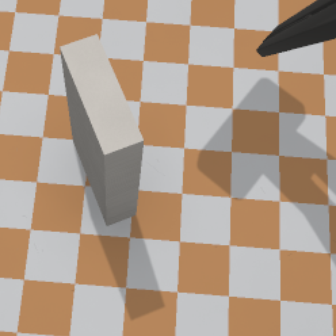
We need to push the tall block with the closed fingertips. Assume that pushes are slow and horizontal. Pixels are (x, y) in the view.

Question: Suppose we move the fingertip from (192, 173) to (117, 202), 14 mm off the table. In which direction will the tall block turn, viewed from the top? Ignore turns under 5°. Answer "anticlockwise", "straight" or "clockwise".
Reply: clockwise

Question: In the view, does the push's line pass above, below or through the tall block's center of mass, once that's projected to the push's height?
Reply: Below it

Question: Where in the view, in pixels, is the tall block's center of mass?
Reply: (102, 141)
